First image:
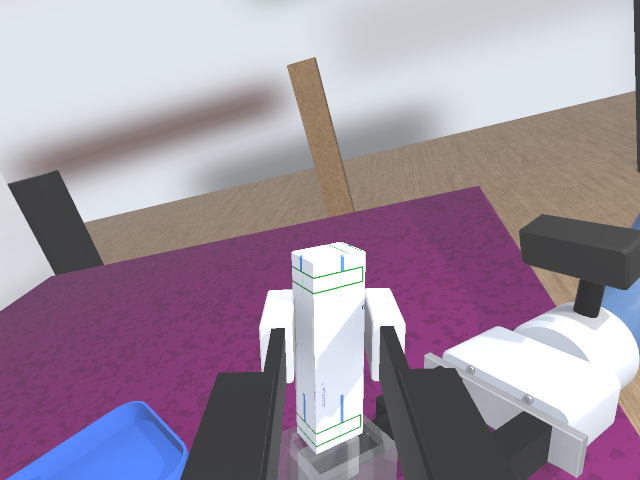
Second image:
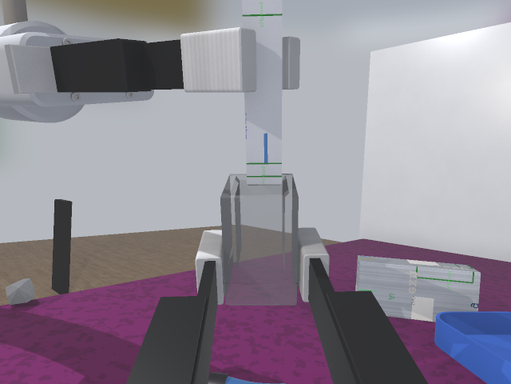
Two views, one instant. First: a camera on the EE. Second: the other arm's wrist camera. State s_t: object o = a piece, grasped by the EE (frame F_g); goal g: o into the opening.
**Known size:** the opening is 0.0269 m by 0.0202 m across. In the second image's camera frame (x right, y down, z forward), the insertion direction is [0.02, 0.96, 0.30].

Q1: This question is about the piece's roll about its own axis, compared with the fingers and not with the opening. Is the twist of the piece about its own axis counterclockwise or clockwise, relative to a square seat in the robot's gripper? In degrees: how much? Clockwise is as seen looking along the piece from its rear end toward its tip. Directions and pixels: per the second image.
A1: counterclockwise, 31 degrees
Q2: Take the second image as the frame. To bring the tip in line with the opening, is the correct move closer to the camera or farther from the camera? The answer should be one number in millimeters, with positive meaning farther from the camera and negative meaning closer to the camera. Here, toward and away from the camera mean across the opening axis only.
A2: -1
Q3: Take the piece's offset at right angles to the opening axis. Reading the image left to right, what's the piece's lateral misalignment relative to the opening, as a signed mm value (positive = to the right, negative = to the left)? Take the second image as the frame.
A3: +2 mm
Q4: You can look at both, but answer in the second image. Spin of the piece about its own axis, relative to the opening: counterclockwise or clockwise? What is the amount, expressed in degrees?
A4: 0 degrees
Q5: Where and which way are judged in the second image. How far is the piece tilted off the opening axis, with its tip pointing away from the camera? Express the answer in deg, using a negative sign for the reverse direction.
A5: 0
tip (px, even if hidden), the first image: [329, 433]
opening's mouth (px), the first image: [335, 439]
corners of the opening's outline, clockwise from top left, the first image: [292, 437], [348, 413], [379, 441], [319, 470]
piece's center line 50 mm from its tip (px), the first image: [328, 315]
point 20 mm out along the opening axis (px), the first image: [335, 394]
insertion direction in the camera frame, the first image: [0.01, 0.96, 0.27]
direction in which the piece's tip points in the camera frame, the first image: [0.01, 0.96, 0.27]
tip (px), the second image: [264, 179]
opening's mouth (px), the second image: [260, 184]
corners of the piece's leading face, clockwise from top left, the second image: [250, 173], [279, 173], [280, 185], [248, 185]
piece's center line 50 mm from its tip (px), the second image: [263, 56]
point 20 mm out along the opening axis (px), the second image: [259, 138]
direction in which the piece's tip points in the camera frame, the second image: [0.02, 0.96, 0.29]
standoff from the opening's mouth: 2 mm
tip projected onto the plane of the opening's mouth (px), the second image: [264, 183]
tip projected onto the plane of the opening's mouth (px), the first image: [329, 438]
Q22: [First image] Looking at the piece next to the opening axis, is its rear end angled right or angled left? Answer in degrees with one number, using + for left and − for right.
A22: 0
